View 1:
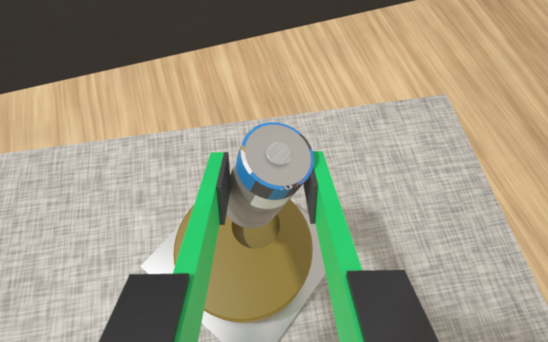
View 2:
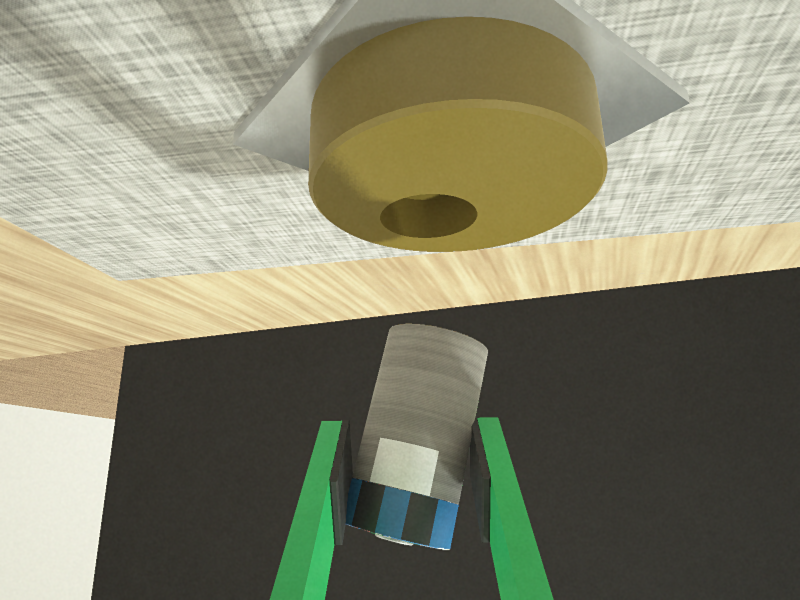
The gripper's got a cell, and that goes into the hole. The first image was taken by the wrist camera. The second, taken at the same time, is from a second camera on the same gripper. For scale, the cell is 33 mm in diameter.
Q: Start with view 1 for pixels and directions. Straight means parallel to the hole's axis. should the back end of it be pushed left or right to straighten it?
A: left

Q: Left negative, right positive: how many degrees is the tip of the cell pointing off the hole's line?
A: -14°

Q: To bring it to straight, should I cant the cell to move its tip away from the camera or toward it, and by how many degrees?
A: Tip toward the camera, 3°

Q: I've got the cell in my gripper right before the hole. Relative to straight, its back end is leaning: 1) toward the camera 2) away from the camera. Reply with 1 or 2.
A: 1

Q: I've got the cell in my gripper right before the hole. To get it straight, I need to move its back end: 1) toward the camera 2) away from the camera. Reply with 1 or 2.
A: 2

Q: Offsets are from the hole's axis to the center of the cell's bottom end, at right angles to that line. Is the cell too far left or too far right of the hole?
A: left
